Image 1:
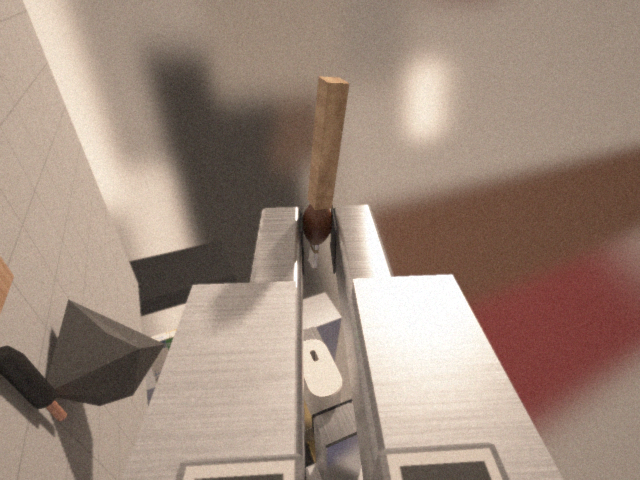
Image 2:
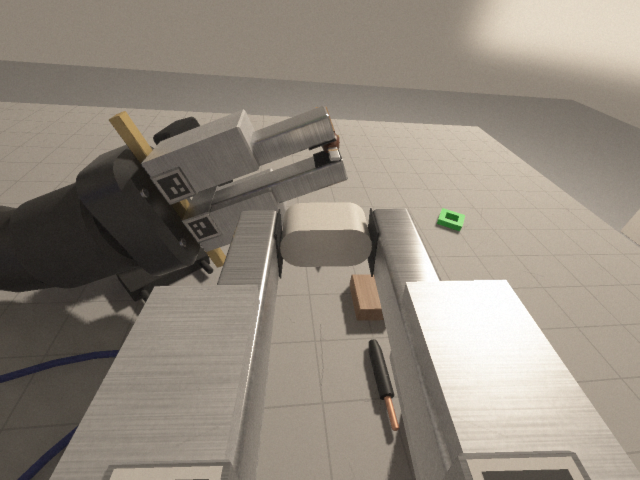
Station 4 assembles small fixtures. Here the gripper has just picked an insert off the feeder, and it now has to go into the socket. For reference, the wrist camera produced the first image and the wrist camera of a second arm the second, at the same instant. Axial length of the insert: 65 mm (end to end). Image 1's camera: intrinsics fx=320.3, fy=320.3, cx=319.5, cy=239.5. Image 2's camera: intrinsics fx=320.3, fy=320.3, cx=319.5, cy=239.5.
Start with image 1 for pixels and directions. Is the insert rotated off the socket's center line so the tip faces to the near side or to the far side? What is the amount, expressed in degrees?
far side, 3 deg
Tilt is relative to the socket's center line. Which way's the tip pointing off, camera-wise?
Away from the camera.
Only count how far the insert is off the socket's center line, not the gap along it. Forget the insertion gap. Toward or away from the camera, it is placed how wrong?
Too far away from the camera
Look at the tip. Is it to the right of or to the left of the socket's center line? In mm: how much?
right, 1.4 mm
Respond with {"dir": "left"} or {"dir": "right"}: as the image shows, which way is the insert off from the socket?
{"dir": "right"}
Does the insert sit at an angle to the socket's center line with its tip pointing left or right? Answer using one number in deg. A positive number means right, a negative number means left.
-7
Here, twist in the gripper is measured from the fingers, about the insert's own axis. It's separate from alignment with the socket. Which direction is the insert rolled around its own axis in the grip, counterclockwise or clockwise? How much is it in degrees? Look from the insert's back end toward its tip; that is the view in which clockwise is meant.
counterclockwise, 17 deg
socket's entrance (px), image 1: (314, 355)
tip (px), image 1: (312, 263)
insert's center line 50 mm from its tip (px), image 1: (327, 134)
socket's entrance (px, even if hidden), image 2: (338, 218)
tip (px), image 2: (335, 159)
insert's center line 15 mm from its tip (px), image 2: (331, 145)
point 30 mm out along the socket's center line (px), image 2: (334, 182)
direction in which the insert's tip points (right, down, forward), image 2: [0.11, 0.67, -0.73]
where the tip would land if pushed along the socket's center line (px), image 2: (343, 213)
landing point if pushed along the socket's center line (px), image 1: (316, 351)
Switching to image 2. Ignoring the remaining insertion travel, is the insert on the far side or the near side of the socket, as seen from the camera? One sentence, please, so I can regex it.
It is on the near side.
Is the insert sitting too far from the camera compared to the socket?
No
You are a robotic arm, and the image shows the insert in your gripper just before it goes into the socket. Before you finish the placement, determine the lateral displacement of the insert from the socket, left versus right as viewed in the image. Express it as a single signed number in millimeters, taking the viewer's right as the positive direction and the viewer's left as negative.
+2.1 mm
